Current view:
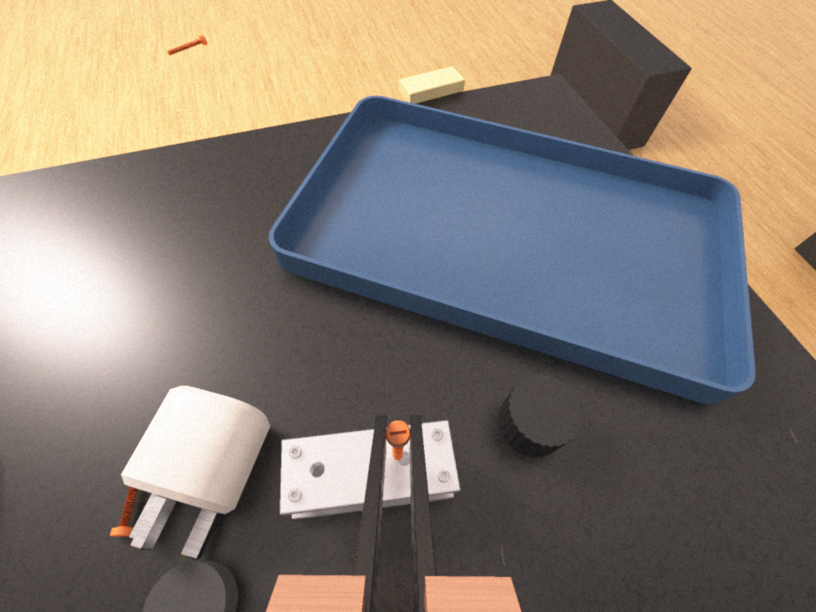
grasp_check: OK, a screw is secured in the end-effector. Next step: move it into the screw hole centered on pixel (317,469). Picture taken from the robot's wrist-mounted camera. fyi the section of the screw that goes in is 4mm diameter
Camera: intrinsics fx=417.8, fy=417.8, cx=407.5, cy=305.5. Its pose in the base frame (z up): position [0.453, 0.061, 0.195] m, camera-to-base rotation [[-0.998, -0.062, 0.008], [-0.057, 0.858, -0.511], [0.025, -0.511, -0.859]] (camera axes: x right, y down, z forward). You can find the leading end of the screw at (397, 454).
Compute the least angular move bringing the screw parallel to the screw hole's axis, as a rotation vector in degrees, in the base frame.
[0, 0, 0]
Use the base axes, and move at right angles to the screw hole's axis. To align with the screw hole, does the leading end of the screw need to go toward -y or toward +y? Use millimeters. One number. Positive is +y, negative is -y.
5.7
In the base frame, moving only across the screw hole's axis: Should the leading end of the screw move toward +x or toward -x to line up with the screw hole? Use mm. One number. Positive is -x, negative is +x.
-30.1
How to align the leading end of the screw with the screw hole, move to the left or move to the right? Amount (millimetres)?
left, 30.4 mm
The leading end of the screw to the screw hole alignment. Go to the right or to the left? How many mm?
left, 30.4 mm
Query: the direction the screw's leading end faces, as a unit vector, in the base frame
[0.00, 0.00, -1.00]
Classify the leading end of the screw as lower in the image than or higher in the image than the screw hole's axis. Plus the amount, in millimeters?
higher, 4.0 mm
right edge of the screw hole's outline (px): (324, 469)
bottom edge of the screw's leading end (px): (397, 460)
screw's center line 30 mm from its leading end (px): (398, 435)
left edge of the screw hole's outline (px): (310, 469)
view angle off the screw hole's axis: 14°
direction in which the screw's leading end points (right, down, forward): [-0.03, 0.51, 0.86]
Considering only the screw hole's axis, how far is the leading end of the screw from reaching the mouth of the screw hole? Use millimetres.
Hard to tell from nearly end-on: probably 2 to 20 mm. A look from the side would settle it.
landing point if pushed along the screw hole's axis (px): (397, 458)
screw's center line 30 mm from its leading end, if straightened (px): (398, 435)
